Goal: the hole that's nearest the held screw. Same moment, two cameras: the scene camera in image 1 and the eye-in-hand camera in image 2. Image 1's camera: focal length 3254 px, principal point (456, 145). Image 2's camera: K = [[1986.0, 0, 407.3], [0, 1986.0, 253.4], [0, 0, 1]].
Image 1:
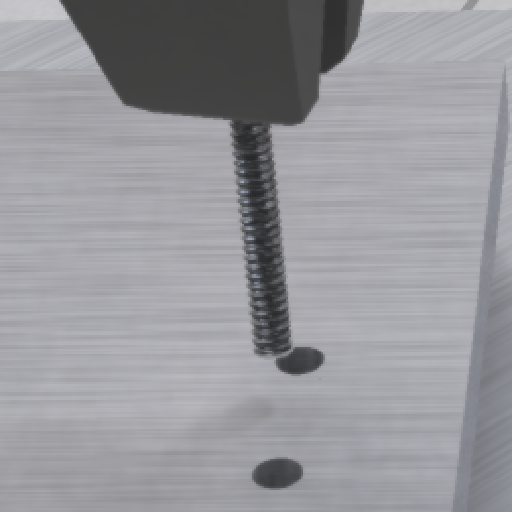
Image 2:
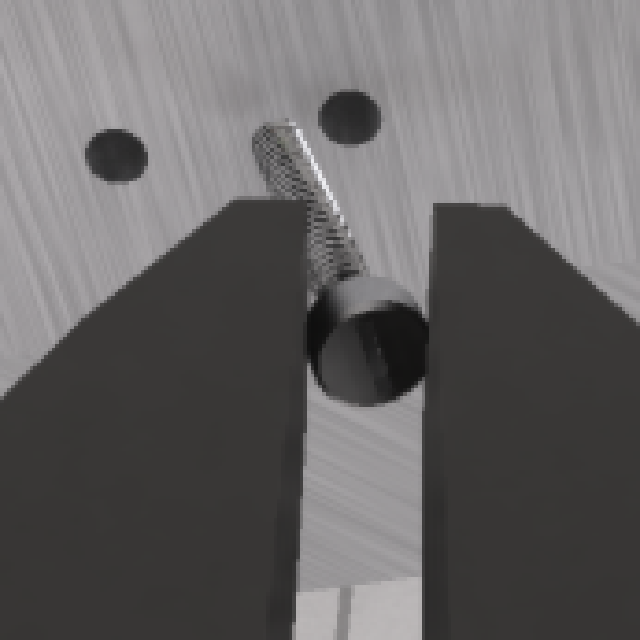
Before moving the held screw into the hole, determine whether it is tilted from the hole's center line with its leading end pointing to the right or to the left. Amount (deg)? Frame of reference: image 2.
left, 14°
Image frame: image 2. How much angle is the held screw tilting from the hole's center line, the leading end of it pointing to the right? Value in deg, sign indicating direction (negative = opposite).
-14
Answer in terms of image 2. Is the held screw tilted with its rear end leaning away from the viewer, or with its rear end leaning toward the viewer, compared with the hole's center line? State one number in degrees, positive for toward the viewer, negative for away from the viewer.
+6
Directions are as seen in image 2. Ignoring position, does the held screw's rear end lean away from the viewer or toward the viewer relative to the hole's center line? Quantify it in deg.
toward, 6°
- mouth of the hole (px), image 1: (299, 360)
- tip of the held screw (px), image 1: (273, 352)
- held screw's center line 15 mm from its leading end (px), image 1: (252, 152)
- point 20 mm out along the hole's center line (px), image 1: (274, 125)
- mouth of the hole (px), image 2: (350, 118)
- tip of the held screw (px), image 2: (276, 142)
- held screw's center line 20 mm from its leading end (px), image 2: (357, 319)
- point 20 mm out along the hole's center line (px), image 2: (340, 322)
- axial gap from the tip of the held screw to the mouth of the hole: 3 mm
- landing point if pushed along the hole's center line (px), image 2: (279, 112)
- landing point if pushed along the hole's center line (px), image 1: (278, 391)
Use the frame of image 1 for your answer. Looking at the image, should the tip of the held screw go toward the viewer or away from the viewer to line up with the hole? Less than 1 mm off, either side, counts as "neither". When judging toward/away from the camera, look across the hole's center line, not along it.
away
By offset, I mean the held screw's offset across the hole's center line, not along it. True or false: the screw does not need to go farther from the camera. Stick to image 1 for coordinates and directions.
False
